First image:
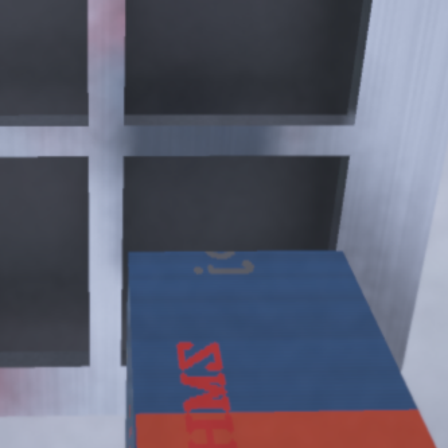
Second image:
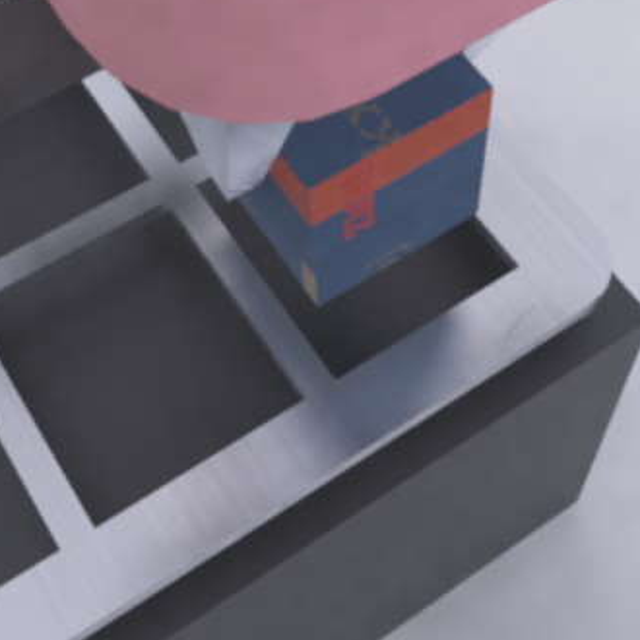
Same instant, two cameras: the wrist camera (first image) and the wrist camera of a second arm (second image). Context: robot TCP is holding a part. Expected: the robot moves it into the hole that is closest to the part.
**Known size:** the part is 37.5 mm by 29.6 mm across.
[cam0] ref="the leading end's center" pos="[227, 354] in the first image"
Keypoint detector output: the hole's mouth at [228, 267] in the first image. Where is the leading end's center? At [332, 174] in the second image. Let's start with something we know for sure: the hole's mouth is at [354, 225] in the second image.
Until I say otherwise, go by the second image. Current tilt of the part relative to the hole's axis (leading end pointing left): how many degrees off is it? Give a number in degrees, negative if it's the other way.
0
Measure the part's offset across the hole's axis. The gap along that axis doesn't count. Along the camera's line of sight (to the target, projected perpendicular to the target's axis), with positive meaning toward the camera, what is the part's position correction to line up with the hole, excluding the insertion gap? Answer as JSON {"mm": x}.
{"mm": -1.3}
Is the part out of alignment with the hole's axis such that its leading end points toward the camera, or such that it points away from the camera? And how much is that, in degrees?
0 deg
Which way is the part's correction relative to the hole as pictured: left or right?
Right
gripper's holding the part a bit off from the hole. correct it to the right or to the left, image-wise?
to the right
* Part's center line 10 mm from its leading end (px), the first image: [240, 421]
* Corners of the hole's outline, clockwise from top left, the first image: [123, 156], [350, 155], [319, 363], [120, 366]
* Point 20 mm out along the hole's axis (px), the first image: [253, 371]
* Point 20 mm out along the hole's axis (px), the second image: [352, 158]
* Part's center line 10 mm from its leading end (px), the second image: [330, 137]
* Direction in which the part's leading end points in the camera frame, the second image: [-0.01, 0.53, 0.85]
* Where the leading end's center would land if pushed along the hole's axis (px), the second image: [336, 232]
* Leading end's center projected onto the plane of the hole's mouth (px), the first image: [209, 264]
